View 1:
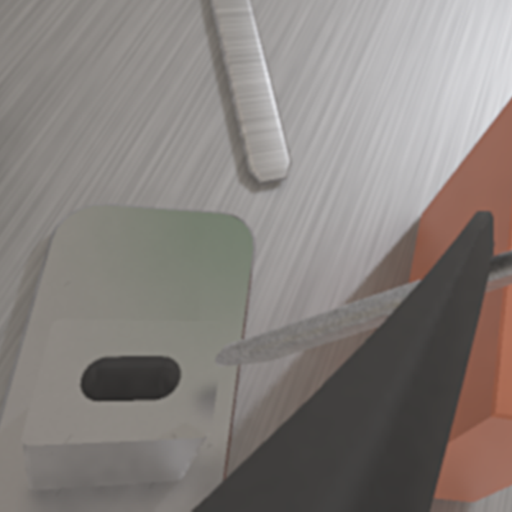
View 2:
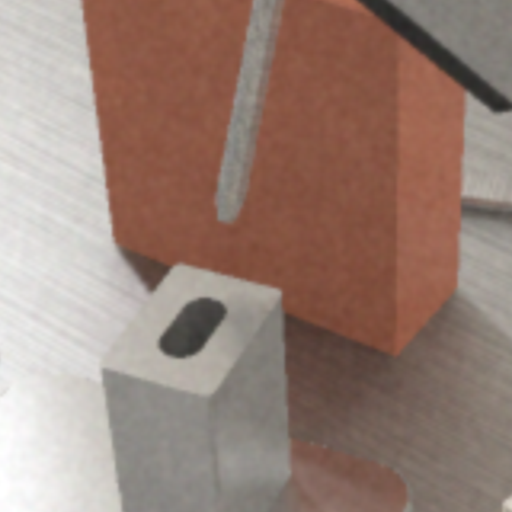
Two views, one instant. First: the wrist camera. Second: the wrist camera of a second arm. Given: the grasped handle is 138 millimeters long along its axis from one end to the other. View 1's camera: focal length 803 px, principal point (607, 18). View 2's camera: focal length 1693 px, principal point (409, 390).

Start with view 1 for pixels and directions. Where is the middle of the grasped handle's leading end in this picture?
(231, 358)
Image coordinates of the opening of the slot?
(132, 378)
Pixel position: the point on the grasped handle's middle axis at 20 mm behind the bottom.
(323, 328)
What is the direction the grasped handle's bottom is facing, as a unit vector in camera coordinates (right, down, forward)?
[-0.88, 0.37, 0.31]
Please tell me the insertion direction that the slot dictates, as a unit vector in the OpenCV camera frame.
[-0.47, 0.57, 0.68]
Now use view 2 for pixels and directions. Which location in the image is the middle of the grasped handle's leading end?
(226, 220)
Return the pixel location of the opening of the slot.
(192, 327)
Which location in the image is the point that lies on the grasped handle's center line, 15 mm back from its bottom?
(244, 125)
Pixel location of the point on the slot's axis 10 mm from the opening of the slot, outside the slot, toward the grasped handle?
(187, 277)
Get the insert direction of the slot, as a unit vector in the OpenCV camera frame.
[-0.01, 0.73, 0.68]
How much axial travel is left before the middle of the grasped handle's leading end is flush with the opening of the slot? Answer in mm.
10.9 mm
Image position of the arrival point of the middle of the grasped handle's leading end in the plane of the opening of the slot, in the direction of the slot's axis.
(230, 274)
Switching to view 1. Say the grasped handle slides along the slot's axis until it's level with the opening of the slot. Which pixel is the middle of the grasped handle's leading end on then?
(222, 376)
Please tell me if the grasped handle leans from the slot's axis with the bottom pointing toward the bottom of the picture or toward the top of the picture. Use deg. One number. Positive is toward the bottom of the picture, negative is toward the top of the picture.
4.8
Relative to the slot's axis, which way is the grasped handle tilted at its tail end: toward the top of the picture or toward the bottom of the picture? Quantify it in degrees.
up, 4.8°
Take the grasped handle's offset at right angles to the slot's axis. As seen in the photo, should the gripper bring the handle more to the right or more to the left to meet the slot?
It should bring it more to the left.
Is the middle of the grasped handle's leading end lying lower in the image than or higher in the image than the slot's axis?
higher
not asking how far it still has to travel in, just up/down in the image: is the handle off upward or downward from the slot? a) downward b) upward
b
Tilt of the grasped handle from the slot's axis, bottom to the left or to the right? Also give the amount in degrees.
left, 33.5°
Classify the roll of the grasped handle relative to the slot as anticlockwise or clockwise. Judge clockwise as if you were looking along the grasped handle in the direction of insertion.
anticlockwise
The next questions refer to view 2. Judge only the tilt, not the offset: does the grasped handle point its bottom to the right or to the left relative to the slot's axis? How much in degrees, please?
left, 15.6°
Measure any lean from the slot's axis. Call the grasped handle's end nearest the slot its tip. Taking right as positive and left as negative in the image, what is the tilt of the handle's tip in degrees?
-15.6°
